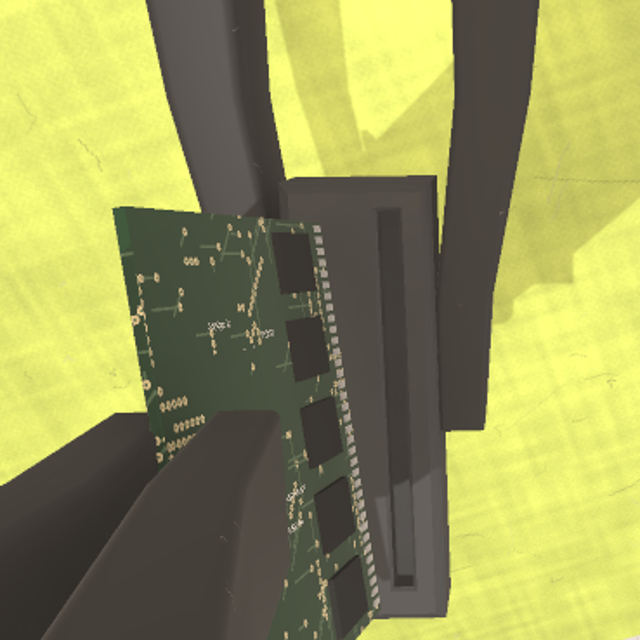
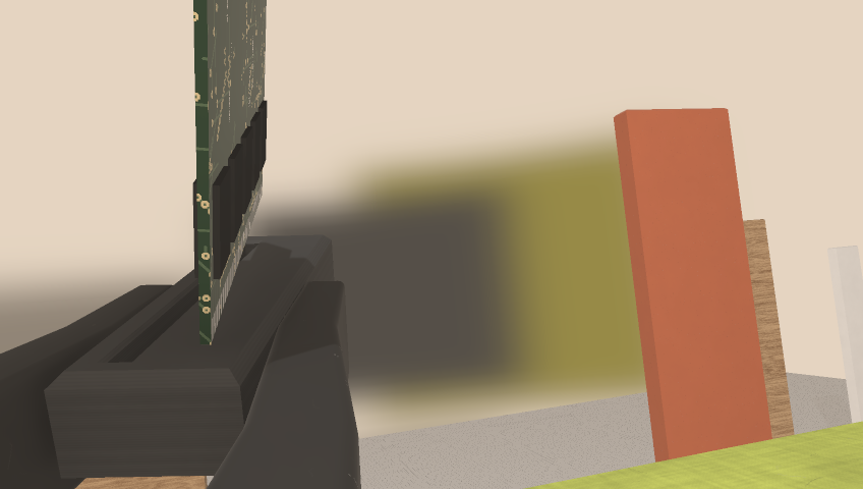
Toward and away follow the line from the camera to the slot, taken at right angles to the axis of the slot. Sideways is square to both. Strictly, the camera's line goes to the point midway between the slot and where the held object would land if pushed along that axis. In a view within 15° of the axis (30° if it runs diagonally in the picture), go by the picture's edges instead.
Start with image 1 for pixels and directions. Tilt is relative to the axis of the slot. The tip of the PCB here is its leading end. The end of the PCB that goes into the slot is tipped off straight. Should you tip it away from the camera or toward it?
toward

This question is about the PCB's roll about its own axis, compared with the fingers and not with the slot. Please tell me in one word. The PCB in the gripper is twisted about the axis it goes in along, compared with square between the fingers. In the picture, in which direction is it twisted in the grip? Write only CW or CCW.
CCW

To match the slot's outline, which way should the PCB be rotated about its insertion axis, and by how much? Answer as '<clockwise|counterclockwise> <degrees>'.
clockwise 8

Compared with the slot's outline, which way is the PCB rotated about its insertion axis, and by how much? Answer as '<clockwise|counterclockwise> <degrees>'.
counterclockwise 8

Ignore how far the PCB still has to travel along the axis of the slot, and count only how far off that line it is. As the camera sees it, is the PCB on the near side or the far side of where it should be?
the far side

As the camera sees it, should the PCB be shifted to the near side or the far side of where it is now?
the near side

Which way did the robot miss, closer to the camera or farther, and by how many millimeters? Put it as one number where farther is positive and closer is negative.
+3.6 mm

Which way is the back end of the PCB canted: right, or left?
It's canted left.

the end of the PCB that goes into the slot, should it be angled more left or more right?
left

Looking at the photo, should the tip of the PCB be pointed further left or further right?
It should be pointed further left.

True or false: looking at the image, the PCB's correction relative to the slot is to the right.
True

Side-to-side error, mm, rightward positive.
-7.2 mm
